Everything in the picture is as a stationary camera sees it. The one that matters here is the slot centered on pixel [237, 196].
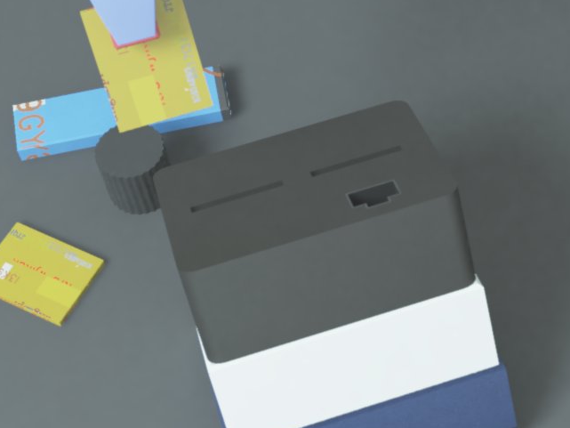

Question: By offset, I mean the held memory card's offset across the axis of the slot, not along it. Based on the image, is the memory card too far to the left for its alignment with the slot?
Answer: Yes

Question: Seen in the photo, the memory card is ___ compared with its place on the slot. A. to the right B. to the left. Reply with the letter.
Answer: B

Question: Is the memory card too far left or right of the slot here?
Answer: left

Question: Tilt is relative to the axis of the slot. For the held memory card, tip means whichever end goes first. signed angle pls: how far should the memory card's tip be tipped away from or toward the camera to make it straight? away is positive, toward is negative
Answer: +1.6°

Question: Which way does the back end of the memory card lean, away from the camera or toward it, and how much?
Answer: Away from the camera, 1.6 degrees.
